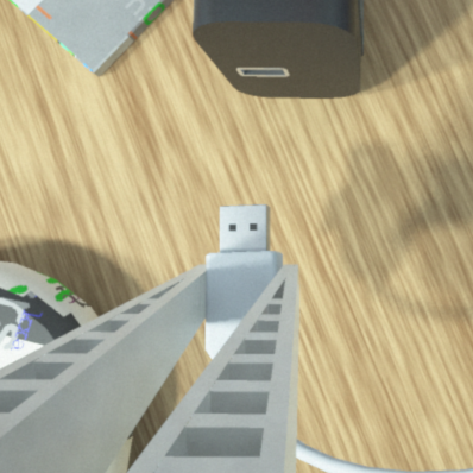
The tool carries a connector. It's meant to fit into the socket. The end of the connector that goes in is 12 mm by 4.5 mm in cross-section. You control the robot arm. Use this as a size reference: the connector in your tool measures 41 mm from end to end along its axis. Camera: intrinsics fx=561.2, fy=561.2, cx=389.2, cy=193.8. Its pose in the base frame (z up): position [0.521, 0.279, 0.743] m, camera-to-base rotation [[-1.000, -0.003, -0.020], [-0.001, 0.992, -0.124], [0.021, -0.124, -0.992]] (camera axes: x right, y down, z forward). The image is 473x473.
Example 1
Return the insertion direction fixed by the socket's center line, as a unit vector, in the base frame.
[0.00, -1.00, 0.00]
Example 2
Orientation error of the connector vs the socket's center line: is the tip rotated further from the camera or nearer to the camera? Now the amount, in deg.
2 degrees further
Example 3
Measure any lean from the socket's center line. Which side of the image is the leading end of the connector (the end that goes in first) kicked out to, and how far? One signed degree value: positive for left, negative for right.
2°
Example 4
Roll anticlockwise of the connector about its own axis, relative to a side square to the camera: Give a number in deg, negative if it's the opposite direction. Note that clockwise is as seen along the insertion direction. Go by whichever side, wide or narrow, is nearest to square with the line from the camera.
15
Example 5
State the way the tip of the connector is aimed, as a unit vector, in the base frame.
[0.04, -1.00, -0.03]
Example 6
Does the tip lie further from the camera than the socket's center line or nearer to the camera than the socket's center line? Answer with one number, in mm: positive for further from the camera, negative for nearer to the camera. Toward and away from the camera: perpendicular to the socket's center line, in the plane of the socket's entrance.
-16
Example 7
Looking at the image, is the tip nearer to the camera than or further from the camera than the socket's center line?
Nearer
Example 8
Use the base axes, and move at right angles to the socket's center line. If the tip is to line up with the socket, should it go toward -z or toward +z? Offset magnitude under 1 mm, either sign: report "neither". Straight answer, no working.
-z
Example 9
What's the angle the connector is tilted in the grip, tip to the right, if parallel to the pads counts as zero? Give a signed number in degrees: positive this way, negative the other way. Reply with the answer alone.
-2
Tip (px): (245,206)
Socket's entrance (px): (263,72)
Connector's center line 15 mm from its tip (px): (245,264)
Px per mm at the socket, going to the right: 3.5
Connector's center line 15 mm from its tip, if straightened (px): (243,264)
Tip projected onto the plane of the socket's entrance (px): (250,50)
